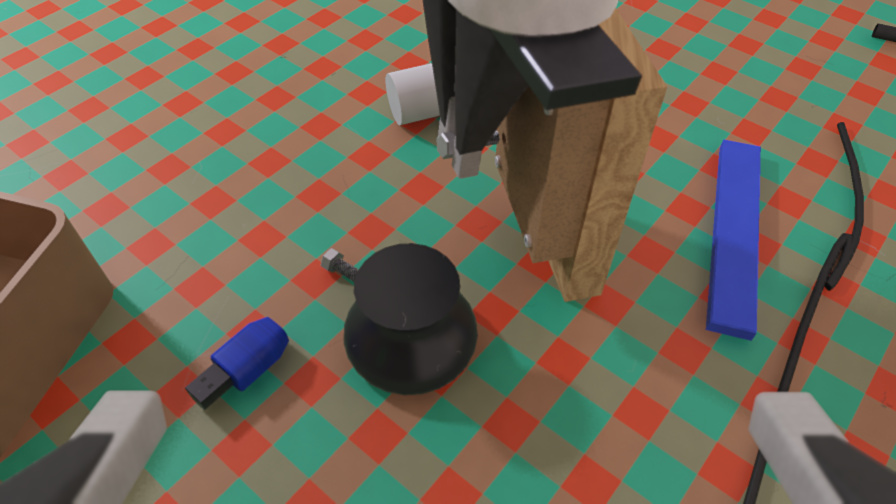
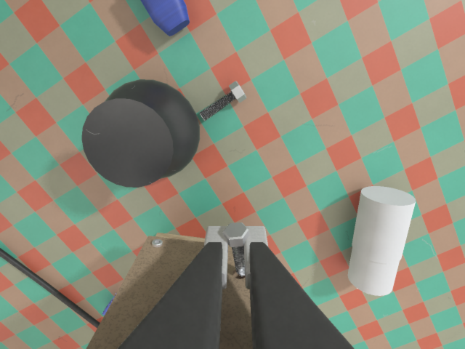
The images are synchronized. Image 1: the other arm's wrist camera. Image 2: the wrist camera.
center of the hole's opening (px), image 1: (504, 140)
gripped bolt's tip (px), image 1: (496, 137)
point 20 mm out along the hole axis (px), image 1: (448, 148)
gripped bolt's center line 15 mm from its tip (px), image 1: (459, 143)
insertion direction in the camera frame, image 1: [0.98, -0.17, 0.13]
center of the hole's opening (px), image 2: (239, 274)
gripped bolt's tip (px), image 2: (242, 270)
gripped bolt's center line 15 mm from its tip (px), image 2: (237, 243)
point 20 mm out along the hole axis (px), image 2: (246, 230)
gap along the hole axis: 2.7 mm
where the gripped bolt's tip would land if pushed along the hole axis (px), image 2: (241, 276)
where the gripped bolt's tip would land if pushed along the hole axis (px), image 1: (503, 136)
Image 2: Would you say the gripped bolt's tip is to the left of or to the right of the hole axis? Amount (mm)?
1.0 mm right
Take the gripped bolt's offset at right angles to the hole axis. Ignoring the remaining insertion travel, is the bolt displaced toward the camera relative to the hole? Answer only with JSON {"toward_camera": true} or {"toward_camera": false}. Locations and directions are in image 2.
{"toward_camera": true}
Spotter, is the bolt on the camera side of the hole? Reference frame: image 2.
Yes
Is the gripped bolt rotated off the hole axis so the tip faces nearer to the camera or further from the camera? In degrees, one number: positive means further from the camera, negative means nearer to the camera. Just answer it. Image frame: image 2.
15
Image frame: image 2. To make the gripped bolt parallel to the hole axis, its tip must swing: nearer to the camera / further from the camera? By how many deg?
15 degrees nearer
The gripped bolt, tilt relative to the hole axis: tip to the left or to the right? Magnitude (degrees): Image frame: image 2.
13 degrees right
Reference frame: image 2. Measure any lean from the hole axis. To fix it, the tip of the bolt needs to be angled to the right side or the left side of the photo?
It needs to be angled to the left side.
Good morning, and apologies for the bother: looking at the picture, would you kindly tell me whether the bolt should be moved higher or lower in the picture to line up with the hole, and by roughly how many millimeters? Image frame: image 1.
Lower, by 1.4 mm
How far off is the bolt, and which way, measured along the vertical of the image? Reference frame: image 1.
1.4 mm toward the top
